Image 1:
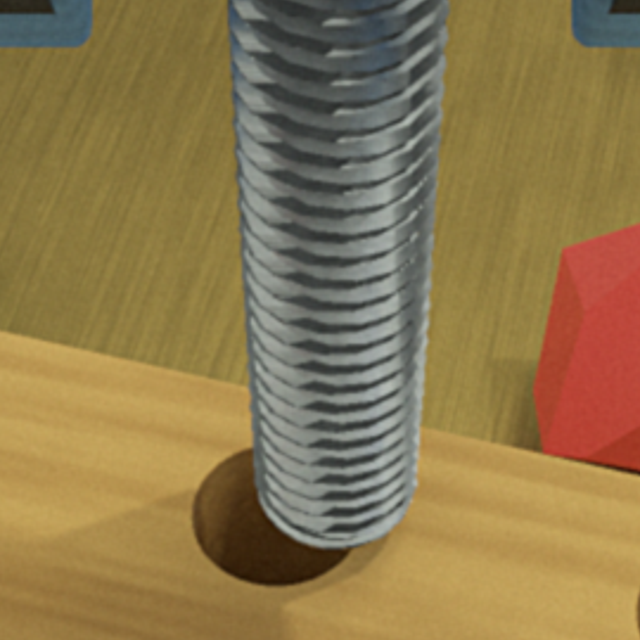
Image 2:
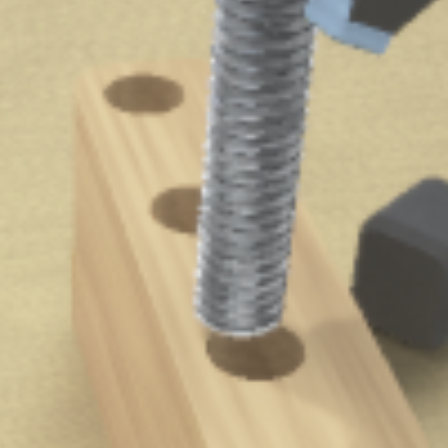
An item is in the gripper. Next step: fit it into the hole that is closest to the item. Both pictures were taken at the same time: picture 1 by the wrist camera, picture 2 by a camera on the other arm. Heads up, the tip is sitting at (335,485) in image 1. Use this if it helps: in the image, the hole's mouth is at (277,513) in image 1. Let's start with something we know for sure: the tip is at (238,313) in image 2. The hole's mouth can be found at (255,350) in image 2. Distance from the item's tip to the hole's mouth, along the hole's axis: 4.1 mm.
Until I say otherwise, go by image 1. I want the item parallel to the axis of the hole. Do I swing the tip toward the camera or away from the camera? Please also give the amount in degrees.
0.0°
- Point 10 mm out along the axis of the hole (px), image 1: (274,454)
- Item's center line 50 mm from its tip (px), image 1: (337,106)
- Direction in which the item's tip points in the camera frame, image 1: [0.00, 0.57, 0.82]
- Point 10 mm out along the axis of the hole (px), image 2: (261,301)
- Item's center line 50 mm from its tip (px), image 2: (264,36)
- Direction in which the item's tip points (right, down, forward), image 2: [-0.01, 0.69, 0.73]
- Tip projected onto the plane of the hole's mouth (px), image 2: (236,332)
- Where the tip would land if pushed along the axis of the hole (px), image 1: (335,509)
